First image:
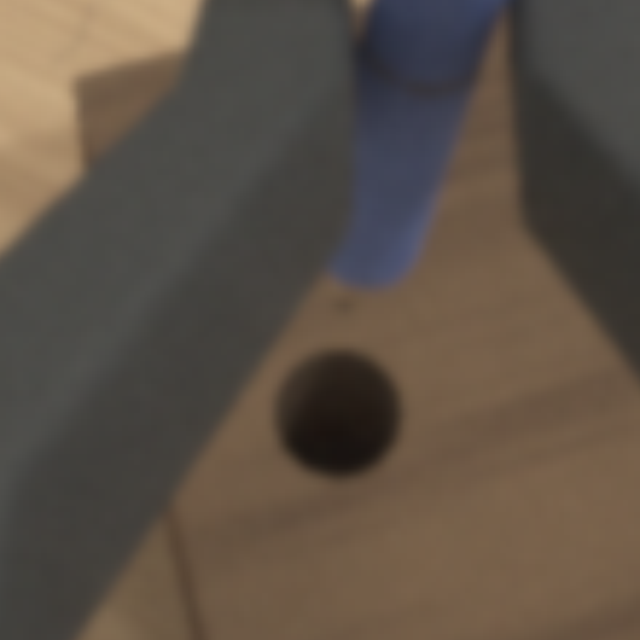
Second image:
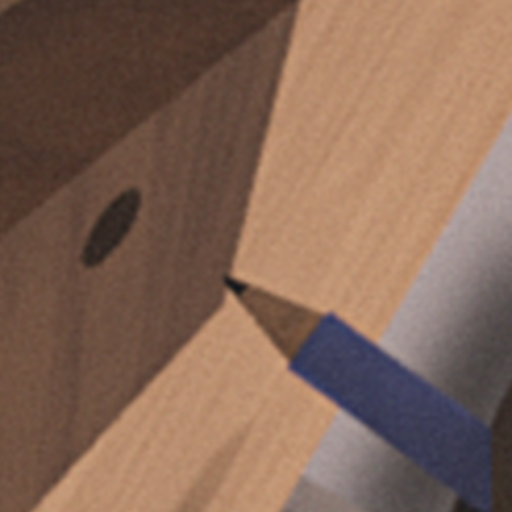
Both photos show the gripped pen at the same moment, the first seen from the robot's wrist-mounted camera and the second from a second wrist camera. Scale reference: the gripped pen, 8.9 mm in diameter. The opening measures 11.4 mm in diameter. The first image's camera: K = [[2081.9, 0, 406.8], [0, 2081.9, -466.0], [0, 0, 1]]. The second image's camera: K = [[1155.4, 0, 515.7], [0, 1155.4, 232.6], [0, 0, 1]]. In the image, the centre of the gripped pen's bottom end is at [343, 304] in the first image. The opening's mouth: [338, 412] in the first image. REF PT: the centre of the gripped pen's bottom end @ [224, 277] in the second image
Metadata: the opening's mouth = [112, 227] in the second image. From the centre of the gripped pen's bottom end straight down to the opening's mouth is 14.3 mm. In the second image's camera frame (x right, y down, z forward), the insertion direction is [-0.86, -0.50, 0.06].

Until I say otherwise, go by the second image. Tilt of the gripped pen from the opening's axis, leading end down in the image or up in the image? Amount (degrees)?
6° up

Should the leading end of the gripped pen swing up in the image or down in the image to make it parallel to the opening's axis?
Down

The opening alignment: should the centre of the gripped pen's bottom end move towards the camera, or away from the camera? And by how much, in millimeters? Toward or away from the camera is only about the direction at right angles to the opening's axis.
2.6 mm towards

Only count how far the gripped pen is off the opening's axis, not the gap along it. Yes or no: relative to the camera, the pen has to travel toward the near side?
Yes

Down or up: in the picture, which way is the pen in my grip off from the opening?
up

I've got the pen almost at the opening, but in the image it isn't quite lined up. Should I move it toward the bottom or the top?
bottom

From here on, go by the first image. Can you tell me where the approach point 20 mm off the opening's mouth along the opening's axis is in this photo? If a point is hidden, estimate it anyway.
[344, 310]

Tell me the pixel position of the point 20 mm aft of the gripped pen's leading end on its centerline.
[376, 195]

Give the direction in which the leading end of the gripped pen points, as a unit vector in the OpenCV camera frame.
[-0.15, 0.68, 0.72]

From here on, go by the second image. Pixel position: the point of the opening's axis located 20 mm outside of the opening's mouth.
[251, 310]

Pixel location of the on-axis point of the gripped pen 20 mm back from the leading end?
[354, 373]

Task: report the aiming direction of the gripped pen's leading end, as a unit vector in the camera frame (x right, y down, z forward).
[-0.81, -0.58, 0.05]

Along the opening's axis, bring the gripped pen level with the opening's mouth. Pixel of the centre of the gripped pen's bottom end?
[126, 219]

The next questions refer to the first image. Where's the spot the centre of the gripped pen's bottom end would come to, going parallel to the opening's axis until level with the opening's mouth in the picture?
[339, 377]
